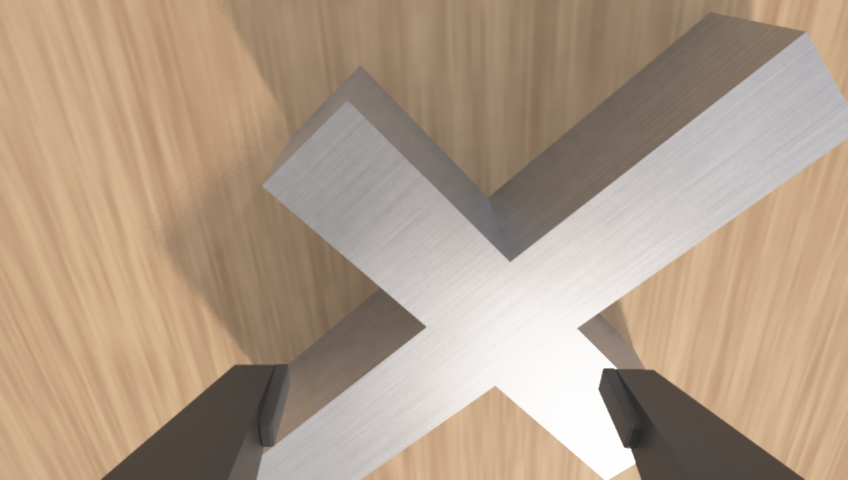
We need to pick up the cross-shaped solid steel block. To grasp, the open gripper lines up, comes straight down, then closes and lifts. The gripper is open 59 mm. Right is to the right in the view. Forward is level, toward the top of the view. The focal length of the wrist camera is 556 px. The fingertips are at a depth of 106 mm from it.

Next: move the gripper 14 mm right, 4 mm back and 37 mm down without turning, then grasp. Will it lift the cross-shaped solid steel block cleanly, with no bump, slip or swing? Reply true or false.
true

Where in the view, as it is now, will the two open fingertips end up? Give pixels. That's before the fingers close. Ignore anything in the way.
[376, 285] and [607, 290]

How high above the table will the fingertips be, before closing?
18 mm
